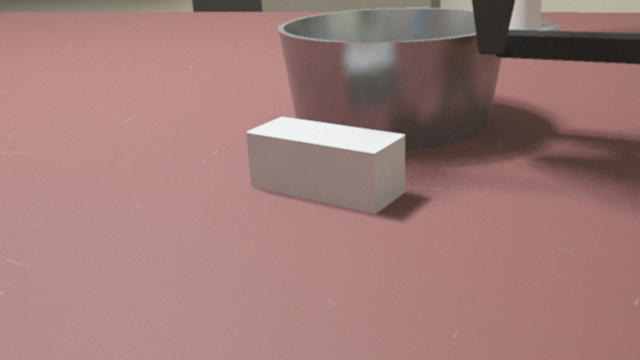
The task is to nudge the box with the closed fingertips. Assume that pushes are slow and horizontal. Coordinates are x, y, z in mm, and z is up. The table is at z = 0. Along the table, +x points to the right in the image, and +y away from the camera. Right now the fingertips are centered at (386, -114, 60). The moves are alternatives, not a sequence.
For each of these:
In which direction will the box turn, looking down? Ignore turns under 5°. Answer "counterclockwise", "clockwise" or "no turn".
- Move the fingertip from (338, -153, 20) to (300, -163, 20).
clockwise
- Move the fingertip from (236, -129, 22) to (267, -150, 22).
no turn
